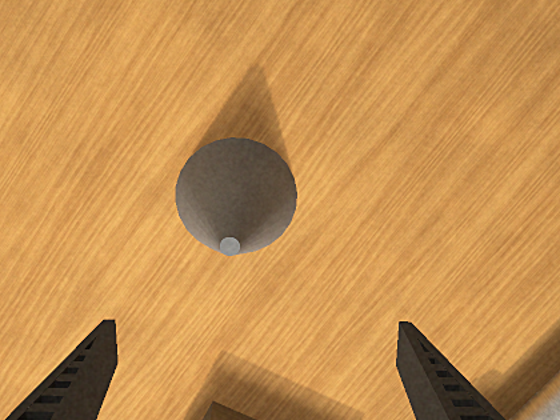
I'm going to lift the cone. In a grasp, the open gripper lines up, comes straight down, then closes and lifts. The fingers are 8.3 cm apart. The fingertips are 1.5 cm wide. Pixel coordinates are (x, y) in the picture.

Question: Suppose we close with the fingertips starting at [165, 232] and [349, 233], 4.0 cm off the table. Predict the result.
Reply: It's held firmly, and lifts cleanly.
